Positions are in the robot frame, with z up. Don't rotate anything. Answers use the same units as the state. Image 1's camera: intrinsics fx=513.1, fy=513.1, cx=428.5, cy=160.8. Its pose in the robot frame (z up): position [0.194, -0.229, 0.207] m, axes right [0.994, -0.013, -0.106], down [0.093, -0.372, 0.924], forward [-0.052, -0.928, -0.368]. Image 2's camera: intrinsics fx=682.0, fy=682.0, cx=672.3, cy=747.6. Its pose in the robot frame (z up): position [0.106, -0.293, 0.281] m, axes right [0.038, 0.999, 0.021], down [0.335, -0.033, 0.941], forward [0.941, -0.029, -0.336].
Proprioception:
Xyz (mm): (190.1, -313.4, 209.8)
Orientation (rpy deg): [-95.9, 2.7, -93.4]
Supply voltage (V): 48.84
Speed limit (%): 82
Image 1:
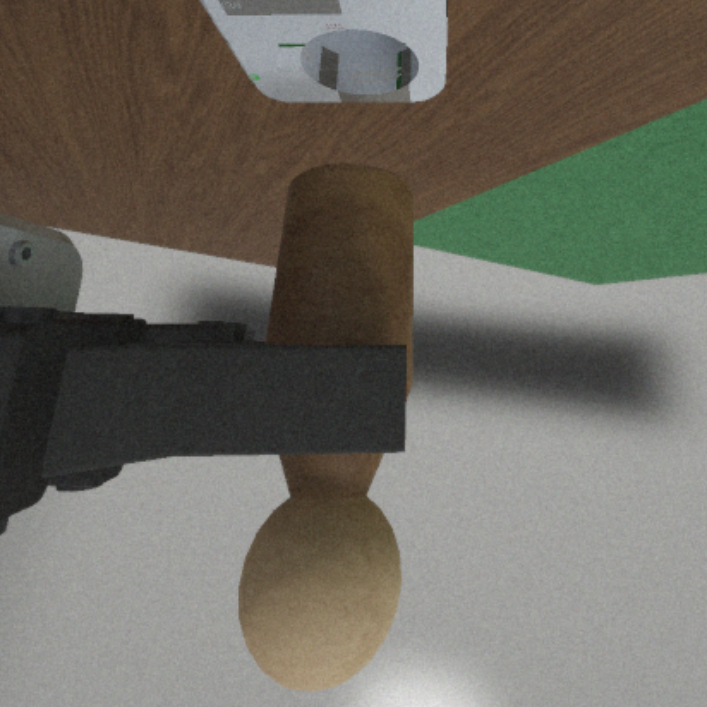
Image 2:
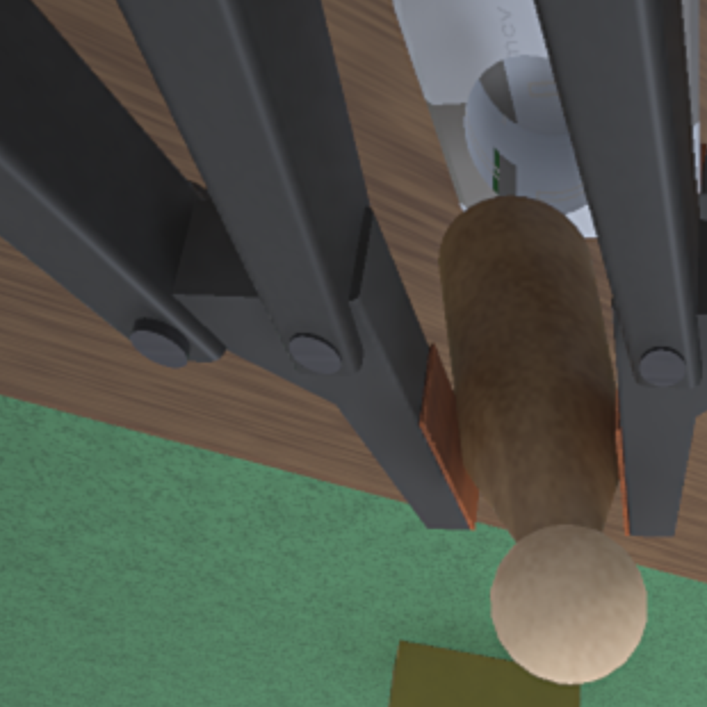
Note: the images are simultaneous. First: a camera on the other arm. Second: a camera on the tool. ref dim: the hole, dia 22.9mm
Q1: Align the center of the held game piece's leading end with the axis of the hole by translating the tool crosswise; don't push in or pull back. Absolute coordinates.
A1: (190.6, -310.5, 209.7)

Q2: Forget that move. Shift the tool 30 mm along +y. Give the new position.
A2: (190.1, -283.4, 209.8)
